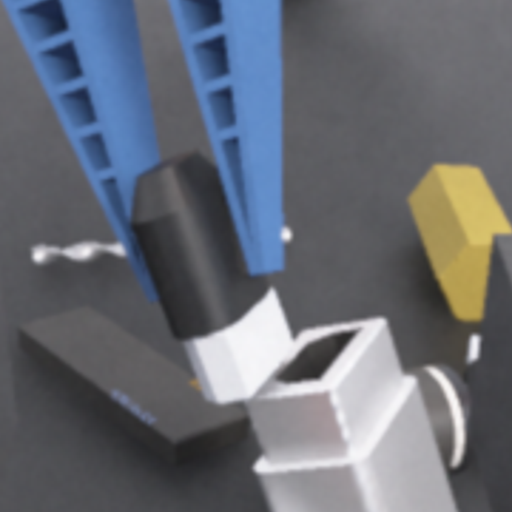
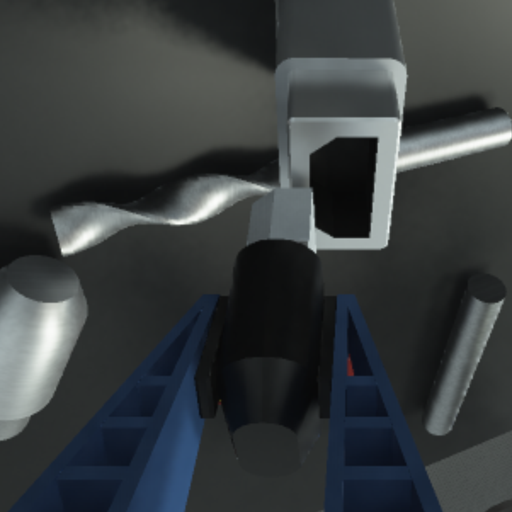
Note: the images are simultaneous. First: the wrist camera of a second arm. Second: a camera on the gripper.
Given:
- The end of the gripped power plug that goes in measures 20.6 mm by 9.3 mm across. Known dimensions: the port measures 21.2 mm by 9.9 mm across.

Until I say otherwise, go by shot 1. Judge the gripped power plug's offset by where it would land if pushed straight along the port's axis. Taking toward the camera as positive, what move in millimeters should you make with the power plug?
-3.1 mm
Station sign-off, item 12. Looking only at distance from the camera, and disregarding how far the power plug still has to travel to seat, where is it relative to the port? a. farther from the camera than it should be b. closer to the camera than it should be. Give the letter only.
b
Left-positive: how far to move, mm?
-11.7 mm
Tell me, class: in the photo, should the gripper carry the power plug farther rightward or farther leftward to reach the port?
It should carry it farther rightward.
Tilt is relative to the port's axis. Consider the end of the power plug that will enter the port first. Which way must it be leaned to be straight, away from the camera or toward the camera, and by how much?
Away from the camera, 2.4°
